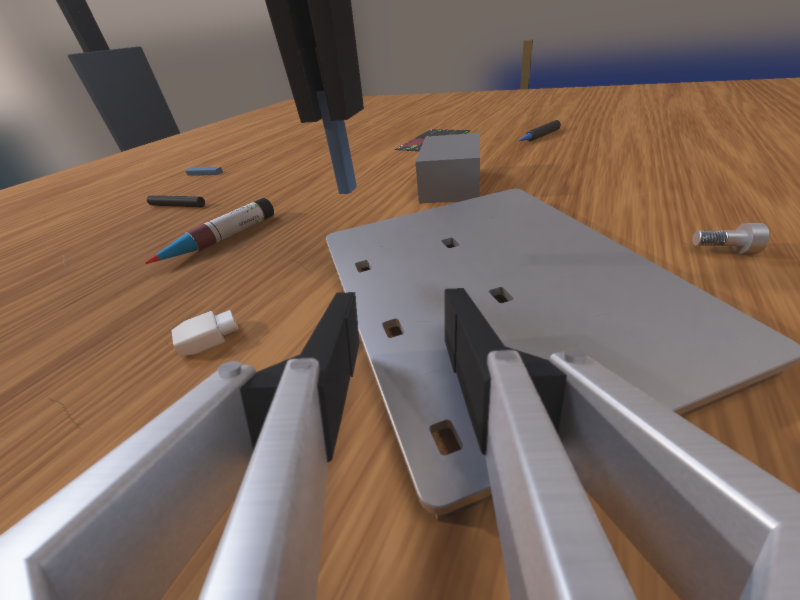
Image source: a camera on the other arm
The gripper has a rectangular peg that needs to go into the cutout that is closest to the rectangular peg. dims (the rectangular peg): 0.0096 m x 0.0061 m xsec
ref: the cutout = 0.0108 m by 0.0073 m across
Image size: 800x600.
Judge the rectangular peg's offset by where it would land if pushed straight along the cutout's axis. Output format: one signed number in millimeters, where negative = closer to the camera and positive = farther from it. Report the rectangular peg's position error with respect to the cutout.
3
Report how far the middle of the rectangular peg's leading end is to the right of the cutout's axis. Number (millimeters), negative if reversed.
0
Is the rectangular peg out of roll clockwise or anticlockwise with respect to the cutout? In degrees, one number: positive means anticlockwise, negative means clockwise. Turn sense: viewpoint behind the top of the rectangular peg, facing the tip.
-32
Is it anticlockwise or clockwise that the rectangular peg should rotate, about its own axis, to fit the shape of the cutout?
Anticlockwise
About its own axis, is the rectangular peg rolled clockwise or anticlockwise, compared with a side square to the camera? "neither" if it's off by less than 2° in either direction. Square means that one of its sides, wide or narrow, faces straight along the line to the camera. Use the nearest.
Clockwise
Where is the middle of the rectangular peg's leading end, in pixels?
[347, 189]
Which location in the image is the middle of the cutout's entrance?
[363, 266]
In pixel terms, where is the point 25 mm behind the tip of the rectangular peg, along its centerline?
[336, 132]
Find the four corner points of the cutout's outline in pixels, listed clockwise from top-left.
[354, 263], [367, 259], [372, 269], [358, 272]
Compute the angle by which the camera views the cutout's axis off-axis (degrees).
59°
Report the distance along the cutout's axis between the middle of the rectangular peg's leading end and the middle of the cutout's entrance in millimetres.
40 mm
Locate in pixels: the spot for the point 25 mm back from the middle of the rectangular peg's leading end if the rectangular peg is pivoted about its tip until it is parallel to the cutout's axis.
[336, 132]
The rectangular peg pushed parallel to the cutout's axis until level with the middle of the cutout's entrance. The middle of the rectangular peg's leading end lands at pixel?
[363, 263]
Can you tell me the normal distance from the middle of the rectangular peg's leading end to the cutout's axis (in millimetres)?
3 mm
